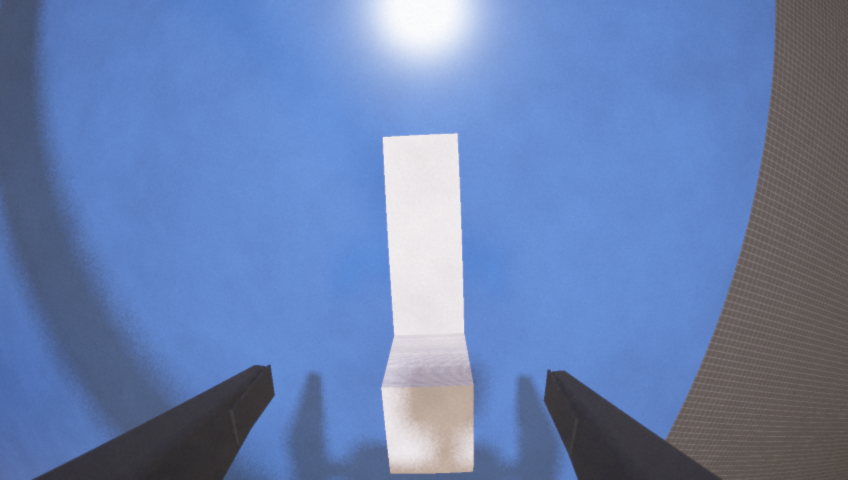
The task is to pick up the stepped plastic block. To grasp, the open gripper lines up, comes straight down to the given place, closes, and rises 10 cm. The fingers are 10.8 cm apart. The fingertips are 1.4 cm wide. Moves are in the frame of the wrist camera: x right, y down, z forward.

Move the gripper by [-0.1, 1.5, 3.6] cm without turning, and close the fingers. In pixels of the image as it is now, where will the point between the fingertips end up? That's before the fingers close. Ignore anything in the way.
[406, 391]

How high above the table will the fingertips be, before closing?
3.6 cm

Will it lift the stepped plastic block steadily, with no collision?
Yes.

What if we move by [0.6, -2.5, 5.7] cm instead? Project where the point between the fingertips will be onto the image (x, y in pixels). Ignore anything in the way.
[422, 302]
